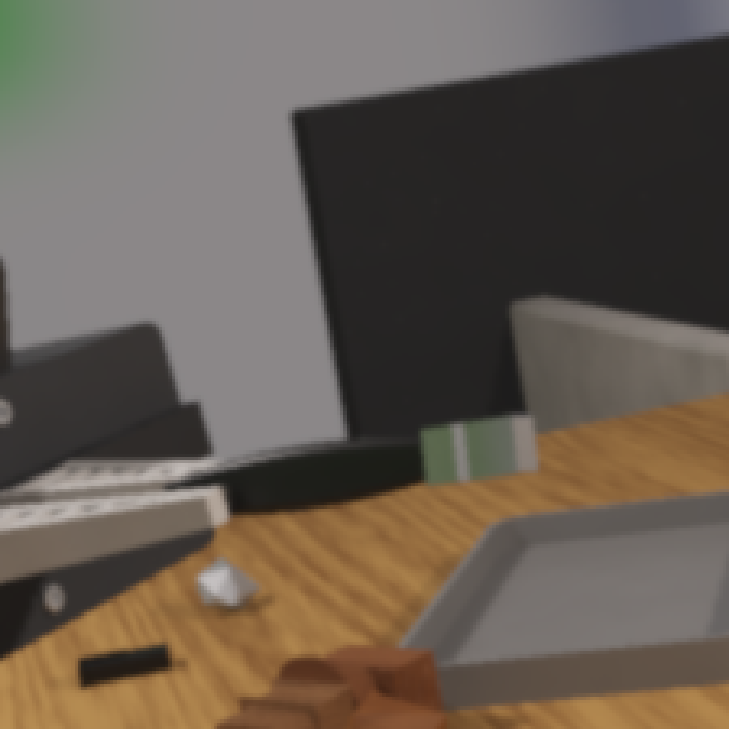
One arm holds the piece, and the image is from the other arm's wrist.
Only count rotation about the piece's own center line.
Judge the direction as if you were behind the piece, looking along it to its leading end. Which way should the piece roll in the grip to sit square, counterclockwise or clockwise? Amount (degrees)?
17° clockwise
